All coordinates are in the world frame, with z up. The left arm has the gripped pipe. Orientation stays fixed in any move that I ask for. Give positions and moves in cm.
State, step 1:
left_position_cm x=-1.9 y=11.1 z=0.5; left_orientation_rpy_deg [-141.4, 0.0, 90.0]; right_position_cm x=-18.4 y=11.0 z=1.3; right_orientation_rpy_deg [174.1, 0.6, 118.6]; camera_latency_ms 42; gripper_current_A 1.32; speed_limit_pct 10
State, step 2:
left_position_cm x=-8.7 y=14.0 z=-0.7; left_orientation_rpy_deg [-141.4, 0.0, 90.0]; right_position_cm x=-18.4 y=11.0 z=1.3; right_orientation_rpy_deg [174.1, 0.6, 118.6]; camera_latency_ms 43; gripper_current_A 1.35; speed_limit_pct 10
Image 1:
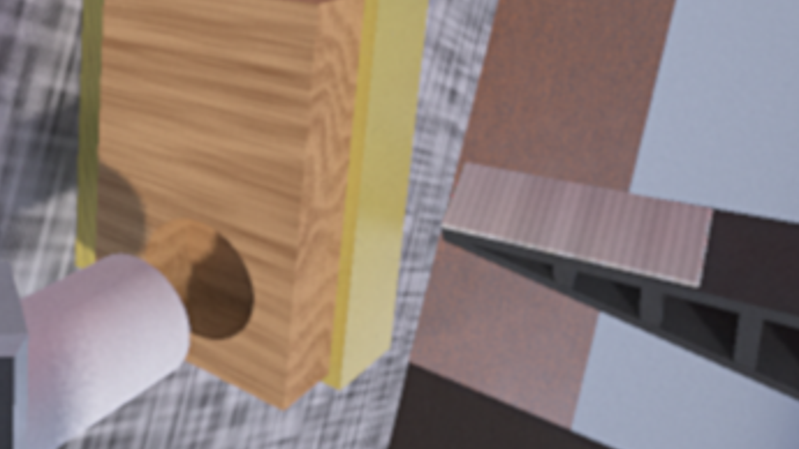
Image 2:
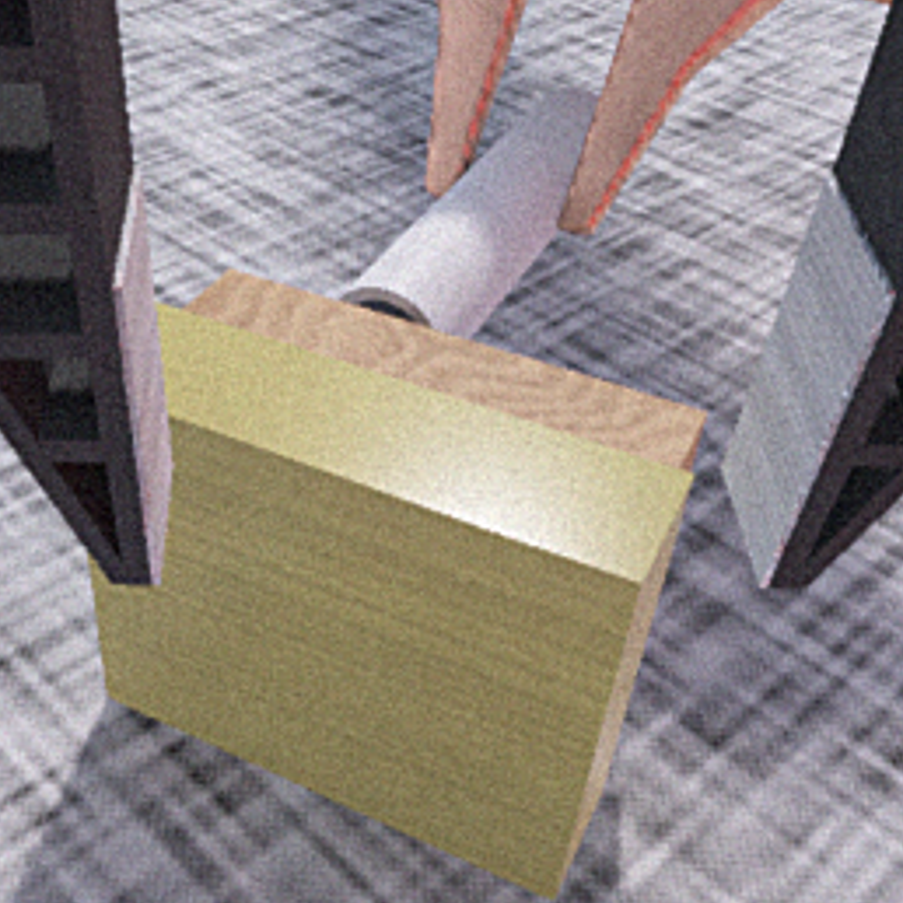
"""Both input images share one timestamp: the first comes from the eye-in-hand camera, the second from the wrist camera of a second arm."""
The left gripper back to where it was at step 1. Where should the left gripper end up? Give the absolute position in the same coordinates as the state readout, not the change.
x=-1.9 y=11.1 z=0.5
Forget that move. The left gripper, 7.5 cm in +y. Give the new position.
x=-8.7 y=21.5 z=-0.7
